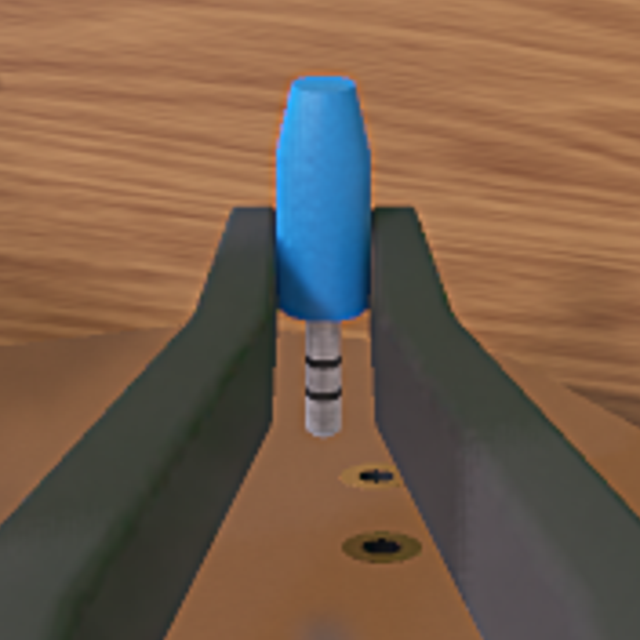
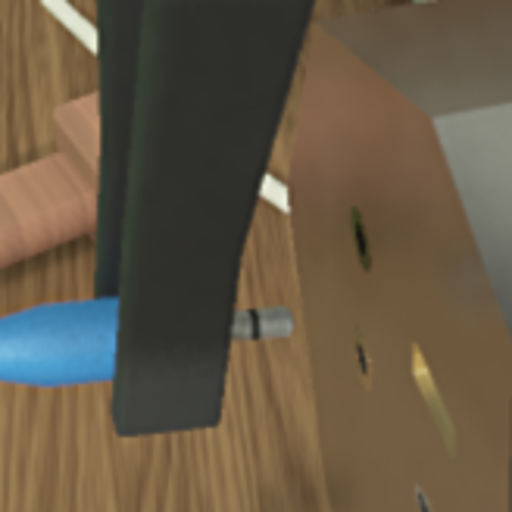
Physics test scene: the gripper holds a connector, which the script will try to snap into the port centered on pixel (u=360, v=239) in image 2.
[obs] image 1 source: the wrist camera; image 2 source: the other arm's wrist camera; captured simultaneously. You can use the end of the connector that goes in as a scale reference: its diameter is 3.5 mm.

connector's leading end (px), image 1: (323, 431)
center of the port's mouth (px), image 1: (381, 547)
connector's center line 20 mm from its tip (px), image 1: (323, 247)
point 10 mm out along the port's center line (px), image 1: (381, 453)
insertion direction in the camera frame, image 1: [0.01, 0.97, 0.25]
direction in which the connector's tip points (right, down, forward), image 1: [0.00, 0.93, 0.38]
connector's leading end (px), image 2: (290, 320)
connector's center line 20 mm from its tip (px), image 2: (124, 337)
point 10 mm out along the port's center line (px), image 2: (281, 255)
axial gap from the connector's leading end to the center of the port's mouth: 10.6 mm
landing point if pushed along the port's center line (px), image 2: (375, 303)
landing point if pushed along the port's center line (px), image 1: (324, 529)

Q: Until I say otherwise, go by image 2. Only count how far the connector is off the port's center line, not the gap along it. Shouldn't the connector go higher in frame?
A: Yes

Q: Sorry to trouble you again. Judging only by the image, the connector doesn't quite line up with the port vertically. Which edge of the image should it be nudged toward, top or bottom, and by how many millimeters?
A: Top, 7.6 mm

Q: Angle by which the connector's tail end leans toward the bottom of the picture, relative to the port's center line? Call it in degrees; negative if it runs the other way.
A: -6

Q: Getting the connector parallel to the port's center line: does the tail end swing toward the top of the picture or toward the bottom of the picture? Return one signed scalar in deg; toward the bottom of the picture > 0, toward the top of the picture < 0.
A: 6

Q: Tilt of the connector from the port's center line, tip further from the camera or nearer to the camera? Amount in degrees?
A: 5° further

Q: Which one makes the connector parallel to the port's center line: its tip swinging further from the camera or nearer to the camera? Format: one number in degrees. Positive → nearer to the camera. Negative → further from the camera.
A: 5
